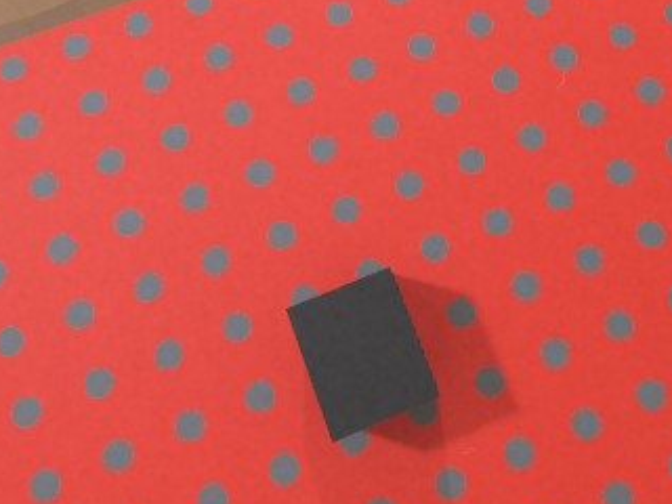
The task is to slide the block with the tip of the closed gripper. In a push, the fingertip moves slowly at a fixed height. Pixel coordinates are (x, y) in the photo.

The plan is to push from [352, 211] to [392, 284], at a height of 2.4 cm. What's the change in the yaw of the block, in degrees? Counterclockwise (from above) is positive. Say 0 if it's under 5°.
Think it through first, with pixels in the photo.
In the photo, it goes mostly down.
The center of mass is at [365, 349].
The push's line passes right of the center of mass.
Pushing down, right of the center of mass, turns it clockwise.
Answer: -17
